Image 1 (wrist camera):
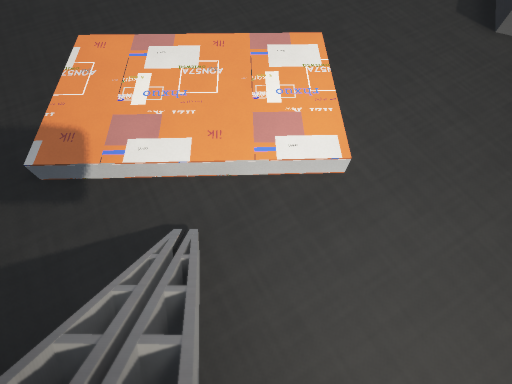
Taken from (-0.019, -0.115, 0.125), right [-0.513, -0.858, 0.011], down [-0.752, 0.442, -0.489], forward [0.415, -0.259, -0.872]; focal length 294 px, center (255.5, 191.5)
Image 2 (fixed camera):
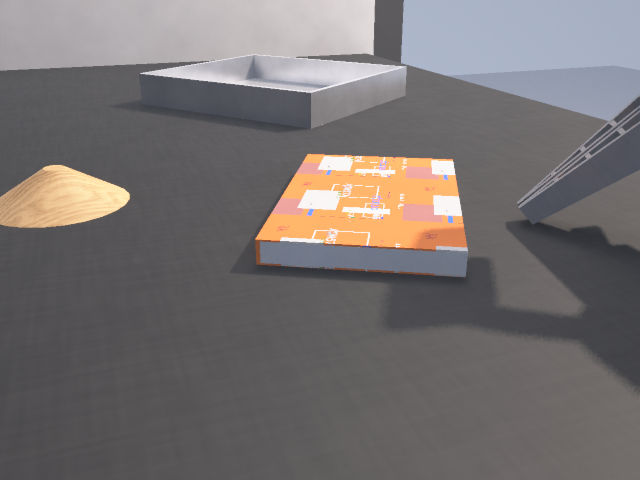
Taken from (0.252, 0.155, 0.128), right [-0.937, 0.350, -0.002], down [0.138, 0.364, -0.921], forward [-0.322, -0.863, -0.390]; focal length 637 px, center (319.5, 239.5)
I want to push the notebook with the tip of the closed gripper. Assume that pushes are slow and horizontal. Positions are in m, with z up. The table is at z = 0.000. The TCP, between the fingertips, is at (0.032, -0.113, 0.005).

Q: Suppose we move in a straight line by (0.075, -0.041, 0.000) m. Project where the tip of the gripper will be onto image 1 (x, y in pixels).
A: (198, 98)

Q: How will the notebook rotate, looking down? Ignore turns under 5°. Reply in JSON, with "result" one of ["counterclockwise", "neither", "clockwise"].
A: {"result": "neither"}

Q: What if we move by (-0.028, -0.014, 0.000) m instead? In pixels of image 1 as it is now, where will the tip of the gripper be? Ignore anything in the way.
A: (249, 282)
